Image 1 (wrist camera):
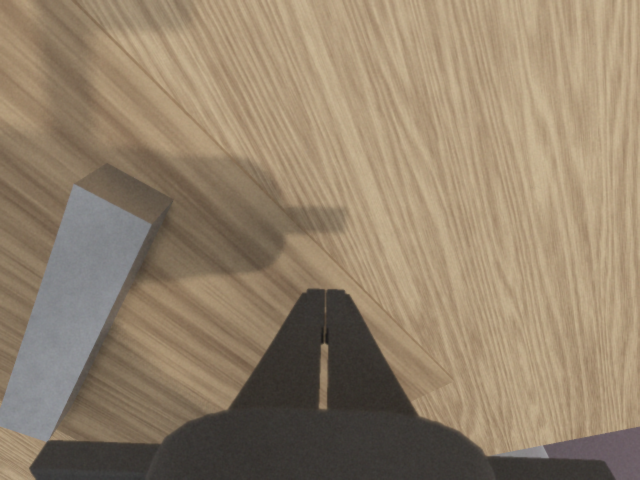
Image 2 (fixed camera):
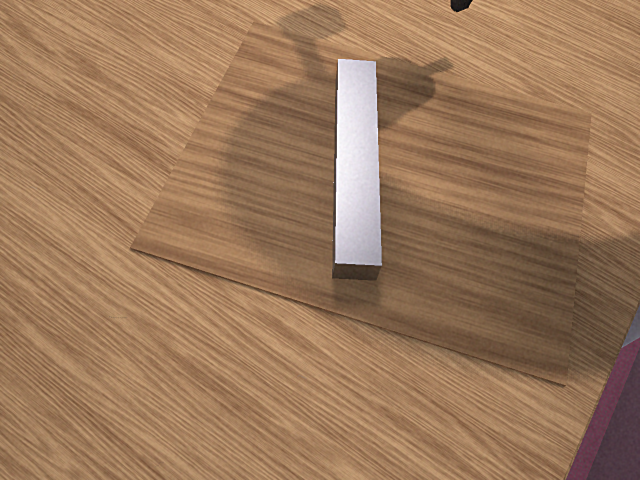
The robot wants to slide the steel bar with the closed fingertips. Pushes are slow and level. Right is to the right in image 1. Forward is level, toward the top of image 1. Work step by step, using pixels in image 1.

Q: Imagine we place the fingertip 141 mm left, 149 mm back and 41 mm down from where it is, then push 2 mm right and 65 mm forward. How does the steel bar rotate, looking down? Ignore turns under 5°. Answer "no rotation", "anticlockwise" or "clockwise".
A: Center of mass: (72, 327)
Path: (100, 434) to (66, 363)
Looking along the push, its line passes 10 mm left of the center of mass.
Pushing on the left turns it clockwise.
Answer: clockwise
